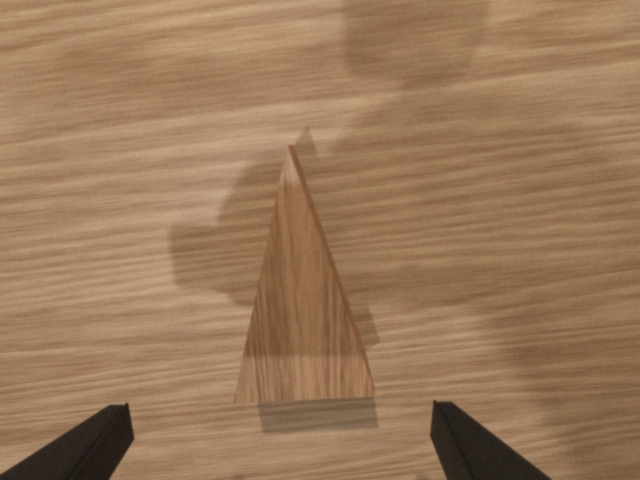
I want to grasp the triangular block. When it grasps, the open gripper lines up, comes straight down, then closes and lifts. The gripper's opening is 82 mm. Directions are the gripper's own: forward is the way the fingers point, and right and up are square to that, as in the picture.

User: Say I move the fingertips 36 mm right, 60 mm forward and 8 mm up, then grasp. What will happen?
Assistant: A finger hits the triangular block on the way in.

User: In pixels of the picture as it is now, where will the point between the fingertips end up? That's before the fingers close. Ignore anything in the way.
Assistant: (377, 298)

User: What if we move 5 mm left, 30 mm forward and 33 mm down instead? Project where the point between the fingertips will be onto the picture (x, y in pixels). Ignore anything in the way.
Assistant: (278, 431)

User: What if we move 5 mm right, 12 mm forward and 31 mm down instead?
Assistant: (302, 470)

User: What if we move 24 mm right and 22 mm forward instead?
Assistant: (361, 368)

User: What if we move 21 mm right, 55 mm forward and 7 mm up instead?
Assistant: (344, 306)

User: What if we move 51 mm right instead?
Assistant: (467, 417)

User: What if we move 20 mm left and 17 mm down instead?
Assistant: (215, 468)
